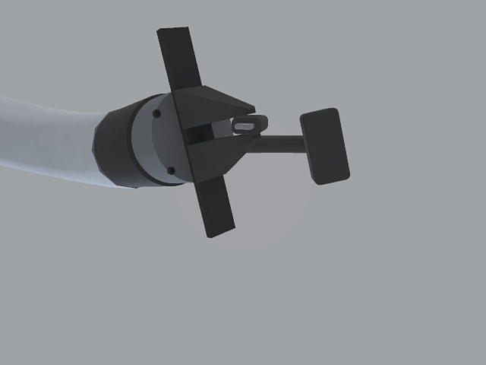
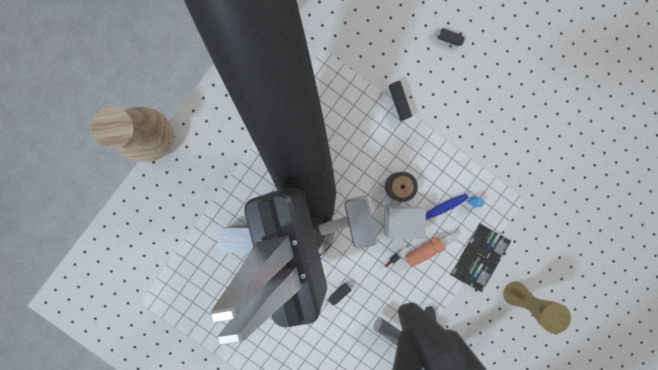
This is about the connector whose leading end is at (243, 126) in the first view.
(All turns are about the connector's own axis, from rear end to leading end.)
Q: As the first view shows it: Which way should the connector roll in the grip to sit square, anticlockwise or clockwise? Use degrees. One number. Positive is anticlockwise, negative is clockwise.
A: 14
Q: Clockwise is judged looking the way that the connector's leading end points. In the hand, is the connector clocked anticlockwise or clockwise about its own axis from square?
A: Anticlockwise
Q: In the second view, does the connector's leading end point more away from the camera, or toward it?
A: Away
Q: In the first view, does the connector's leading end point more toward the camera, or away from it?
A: Toward
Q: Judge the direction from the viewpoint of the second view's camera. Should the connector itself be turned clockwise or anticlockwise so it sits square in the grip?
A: Clockwise
